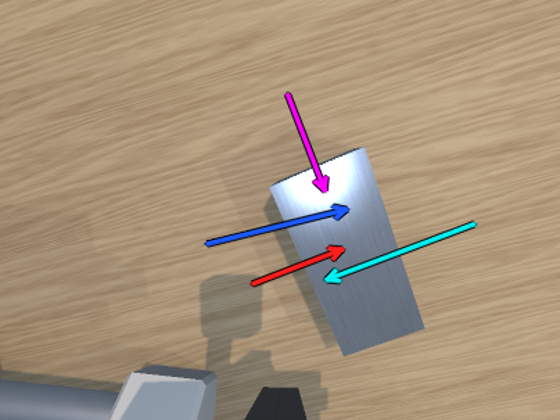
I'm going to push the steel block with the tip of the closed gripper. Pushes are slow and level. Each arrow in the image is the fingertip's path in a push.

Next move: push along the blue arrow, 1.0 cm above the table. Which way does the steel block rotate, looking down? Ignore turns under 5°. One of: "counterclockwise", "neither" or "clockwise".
clockwise
